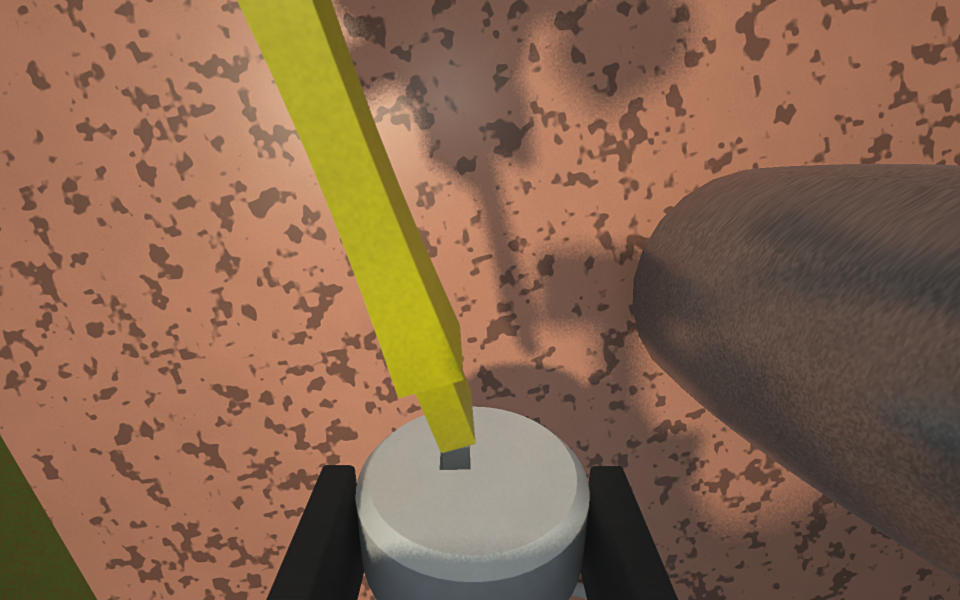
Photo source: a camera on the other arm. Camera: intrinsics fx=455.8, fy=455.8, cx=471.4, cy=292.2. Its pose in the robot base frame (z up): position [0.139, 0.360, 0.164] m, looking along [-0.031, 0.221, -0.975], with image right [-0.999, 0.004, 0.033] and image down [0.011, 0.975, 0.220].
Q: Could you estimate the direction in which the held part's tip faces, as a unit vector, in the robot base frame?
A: [-0.29, 0.94, -0.19]
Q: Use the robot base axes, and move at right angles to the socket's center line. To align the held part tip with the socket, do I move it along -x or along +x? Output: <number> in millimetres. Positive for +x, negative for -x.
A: 1
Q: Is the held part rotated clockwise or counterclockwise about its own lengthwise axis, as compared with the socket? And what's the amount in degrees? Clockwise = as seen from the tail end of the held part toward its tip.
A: Counterclockwise, 1 degree
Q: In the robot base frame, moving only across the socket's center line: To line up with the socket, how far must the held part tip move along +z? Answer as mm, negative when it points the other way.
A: -14
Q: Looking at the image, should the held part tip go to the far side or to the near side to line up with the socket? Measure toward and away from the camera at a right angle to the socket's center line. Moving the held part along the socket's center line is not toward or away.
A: Far side
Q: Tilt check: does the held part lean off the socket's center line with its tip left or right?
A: Right
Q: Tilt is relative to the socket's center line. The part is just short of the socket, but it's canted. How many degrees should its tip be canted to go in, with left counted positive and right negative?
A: +17°
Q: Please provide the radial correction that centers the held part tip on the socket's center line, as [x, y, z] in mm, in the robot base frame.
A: [0.7, -1.8, -14.2]
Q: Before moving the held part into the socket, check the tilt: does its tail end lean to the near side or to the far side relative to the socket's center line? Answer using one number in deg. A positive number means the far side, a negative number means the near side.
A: -4
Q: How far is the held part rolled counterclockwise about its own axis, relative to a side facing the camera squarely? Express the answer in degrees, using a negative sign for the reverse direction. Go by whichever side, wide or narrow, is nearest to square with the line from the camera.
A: -13
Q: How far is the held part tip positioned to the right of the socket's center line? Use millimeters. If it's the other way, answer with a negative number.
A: 1
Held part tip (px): x=458, y=422
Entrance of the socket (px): x=455, y=447
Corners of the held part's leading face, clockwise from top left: x=442, y=404, x=471, y=396, x=475, y=443, x=442, y=453
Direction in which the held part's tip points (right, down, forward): [0.29, 0.87, 0.40]
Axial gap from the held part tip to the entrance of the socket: 16 mm
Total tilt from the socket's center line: 18 degrees
